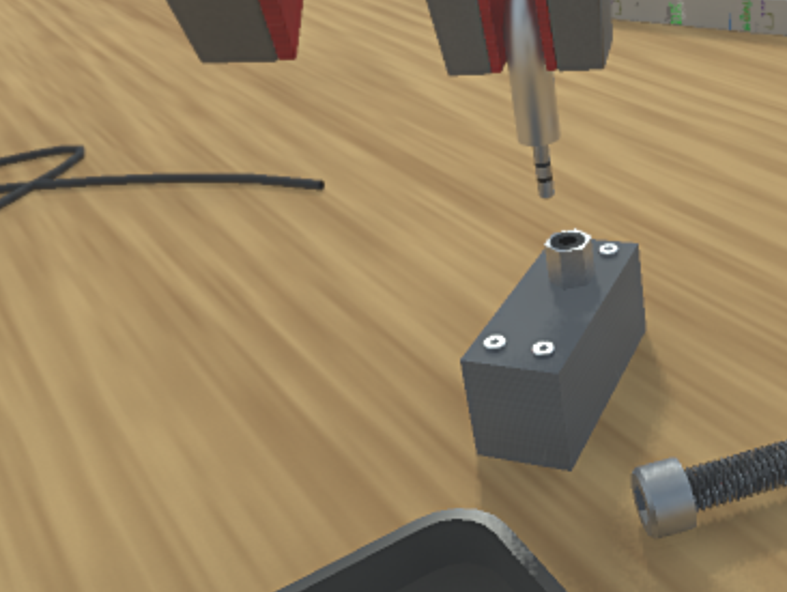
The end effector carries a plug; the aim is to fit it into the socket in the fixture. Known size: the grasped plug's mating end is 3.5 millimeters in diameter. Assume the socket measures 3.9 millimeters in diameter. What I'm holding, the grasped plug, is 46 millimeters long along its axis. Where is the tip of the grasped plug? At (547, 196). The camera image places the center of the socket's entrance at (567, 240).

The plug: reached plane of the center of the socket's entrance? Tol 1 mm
No
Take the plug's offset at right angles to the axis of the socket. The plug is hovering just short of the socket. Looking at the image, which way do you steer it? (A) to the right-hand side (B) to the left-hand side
A
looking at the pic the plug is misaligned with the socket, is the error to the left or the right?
to the left
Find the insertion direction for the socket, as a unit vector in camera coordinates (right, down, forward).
[0.12, 0.90, 0.41]
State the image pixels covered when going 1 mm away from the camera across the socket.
2.3
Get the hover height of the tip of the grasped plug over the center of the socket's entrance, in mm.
4.3 mm
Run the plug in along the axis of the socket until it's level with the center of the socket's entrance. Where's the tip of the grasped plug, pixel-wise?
(549, 214)
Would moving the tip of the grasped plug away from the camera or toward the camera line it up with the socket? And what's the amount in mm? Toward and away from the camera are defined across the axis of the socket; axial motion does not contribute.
Toward, 13.2 mm
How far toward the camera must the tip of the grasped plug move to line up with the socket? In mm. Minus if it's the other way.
13.2
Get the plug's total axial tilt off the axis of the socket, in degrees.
0 degrees
